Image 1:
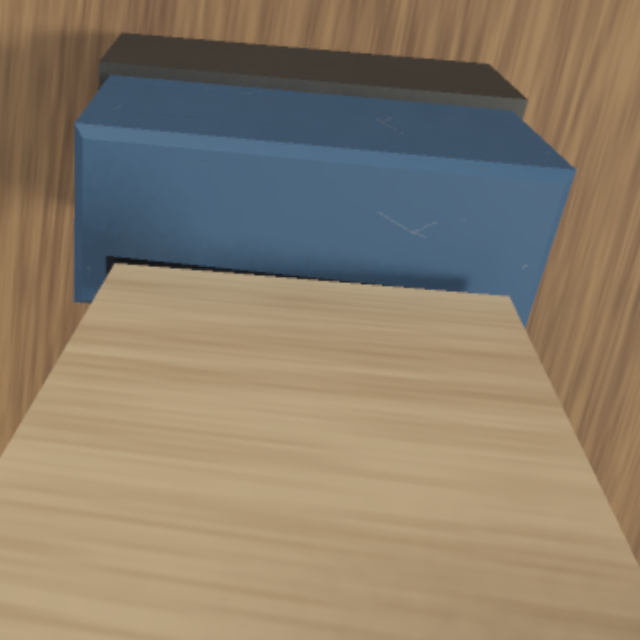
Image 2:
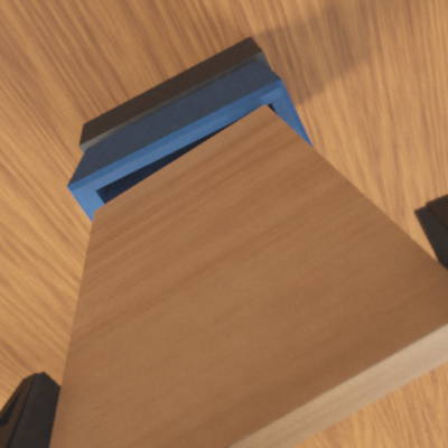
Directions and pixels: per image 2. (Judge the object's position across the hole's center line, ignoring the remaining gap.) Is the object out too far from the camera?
Yes
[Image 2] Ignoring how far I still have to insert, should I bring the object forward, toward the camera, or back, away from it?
I should bring it forward.
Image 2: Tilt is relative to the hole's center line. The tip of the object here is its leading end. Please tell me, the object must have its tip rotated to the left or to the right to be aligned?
To the right.
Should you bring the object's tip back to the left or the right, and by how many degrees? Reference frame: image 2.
The right, 5.3°
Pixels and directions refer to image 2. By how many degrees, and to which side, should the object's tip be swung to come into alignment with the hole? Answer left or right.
5.3 degrees, right
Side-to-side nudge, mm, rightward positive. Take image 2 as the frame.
1 mm
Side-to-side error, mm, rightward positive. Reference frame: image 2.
-1 mm
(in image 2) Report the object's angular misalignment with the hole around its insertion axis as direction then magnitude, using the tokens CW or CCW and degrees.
CCW 4.1
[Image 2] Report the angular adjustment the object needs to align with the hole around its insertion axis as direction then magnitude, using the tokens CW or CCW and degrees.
CW 4.1
